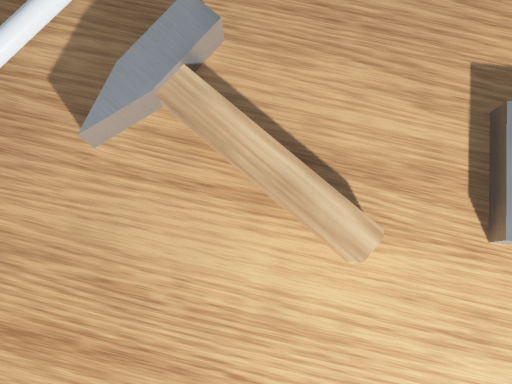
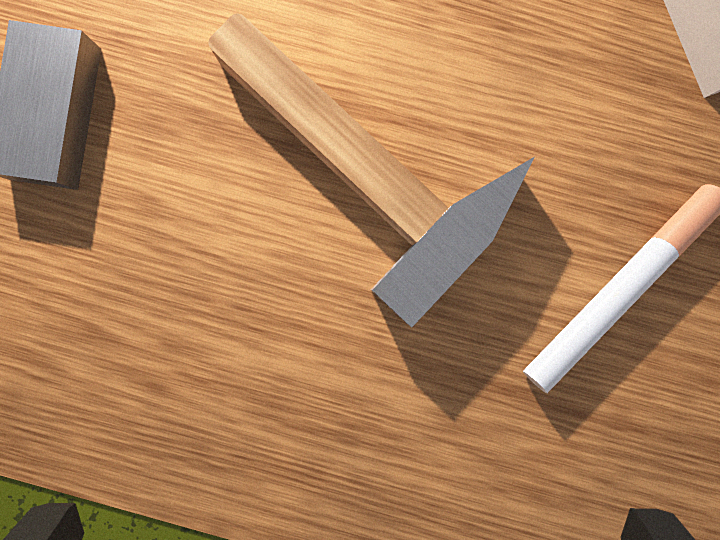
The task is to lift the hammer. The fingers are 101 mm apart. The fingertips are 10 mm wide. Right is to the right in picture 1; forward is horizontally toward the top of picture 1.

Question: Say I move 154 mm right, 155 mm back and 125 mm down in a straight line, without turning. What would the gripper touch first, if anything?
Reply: Nothing
